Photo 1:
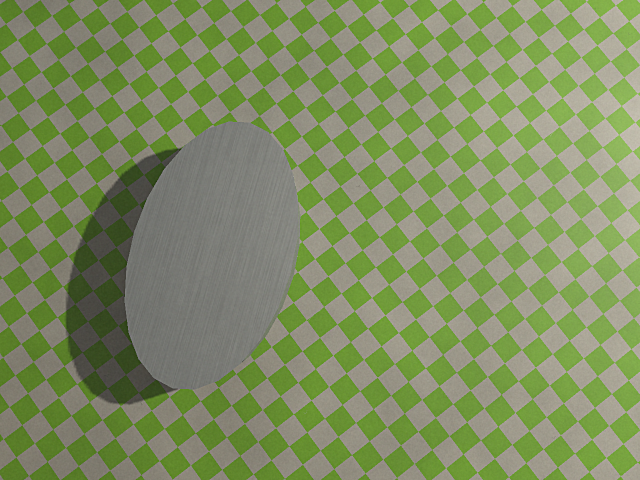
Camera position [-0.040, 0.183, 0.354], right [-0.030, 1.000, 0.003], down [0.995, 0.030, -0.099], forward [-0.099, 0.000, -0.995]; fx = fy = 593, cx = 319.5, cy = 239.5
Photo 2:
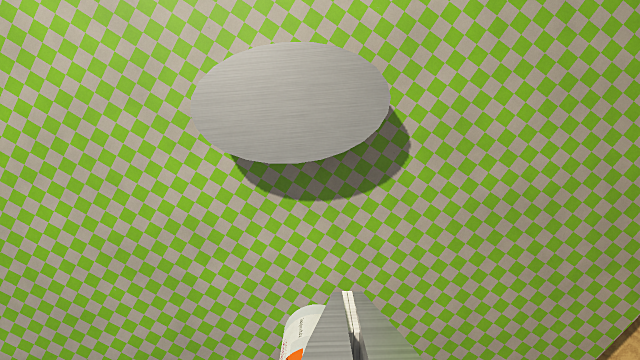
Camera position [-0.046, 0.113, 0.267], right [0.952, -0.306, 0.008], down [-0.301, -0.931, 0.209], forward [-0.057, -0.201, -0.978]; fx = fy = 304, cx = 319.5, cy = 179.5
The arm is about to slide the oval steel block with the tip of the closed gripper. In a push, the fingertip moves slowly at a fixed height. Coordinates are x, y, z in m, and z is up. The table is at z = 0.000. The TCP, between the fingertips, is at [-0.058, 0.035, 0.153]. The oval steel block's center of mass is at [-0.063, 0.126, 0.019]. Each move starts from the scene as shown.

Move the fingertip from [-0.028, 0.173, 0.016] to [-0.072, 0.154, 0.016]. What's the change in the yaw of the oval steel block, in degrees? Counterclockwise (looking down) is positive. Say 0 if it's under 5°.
19

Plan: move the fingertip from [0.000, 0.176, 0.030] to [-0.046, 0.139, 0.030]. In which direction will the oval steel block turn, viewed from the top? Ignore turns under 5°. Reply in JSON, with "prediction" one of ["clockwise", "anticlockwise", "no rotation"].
{"prediction": "no rotation"}

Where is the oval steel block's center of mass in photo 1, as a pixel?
[218, 255]

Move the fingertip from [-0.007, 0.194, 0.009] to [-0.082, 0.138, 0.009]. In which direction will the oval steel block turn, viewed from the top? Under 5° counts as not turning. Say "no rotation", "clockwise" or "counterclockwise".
counterclockwise

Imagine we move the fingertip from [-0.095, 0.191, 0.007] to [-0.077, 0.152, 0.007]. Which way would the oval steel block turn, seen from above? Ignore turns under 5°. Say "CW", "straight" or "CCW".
straight

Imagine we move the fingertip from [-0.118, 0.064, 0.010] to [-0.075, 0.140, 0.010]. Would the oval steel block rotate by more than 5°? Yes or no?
Yes

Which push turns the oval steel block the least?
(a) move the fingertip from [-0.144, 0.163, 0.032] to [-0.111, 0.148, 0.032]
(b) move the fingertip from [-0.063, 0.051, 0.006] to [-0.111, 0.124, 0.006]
(a)

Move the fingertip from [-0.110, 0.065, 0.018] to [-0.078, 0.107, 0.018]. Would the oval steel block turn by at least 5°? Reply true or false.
false
